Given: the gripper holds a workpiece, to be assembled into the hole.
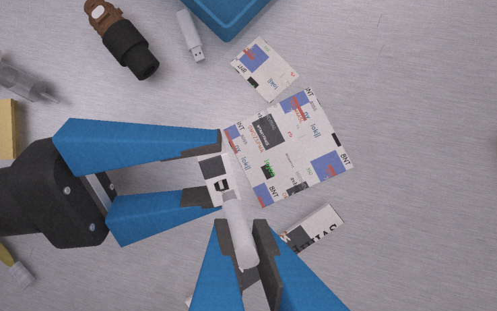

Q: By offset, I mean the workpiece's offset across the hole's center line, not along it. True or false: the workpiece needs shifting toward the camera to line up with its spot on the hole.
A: True
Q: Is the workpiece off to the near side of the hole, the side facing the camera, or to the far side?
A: far
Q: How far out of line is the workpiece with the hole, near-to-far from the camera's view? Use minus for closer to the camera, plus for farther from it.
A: +1.5 mm
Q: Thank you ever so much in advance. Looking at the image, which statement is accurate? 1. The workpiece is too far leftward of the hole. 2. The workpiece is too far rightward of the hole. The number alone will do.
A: 2
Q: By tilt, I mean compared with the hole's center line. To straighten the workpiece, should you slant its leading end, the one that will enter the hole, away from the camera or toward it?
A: toward
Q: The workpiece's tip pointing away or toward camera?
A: away
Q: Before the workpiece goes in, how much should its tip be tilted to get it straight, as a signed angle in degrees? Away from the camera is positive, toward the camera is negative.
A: -12°
